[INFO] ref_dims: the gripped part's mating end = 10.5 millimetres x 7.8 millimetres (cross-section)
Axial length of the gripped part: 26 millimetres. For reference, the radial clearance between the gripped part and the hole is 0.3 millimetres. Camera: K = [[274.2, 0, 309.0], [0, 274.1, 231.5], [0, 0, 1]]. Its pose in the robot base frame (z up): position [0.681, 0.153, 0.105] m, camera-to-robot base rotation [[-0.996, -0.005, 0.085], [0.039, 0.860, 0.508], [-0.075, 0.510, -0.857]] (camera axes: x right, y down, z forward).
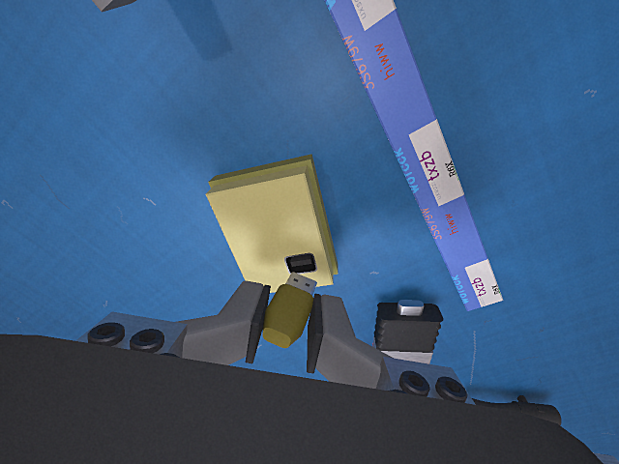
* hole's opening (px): (300,264)
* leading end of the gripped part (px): (302,283)
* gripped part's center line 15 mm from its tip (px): (288,311)
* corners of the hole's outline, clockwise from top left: (284,257), (311,253), (316,270), (290,274)
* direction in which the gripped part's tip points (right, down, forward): [0.29, -0.50, 0.82]
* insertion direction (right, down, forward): [0.08, -0.51, 0.86]
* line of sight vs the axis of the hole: 38°
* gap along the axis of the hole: 7.8 mm
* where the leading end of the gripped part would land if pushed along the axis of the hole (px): (304,270)

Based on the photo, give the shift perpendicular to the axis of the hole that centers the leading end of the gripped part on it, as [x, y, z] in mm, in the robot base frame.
[1.3, -3.2, 0.0]

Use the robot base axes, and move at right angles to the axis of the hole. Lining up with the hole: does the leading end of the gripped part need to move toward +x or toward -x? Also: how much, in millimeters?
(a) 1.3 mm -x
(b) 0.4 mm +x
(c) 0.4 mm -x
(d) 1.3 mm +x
d

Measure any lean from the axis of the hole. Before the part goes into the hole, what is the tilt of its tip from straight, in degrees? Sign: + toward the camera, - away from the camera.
+2°

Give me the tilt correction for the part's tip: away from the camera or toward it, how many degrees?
Away from the camera, 2°

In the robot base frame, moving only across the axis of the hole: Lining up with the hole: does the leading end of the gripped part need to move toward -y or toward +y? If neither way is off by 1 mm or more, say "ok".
-y

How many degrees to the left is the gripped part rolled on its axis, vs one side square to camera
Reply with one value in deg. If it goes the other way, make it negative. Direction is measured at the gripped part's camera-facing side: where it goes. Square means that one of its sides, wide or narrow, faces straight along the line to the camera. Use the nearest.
6

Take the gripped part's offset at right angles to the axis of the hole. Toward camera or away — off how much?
2.9 mm away from the camera.

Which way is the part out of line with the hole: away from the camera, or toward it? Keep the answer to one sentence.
It is out of line away from the camera.

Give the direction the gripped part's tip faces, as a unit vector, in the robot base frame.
[-0.22, 0.00, -0.98]

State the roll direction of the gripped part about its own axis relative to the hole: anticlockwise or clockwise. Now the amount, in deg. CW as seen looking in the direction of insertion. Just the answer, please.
28° clockwise

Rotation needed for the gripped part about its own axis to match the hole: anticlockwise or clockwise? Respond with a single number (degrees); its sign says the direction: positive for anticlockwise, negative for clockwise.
28

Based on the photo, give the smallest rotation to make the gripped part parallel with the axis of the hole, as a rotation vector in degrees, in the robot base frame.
[0, -13, 0]
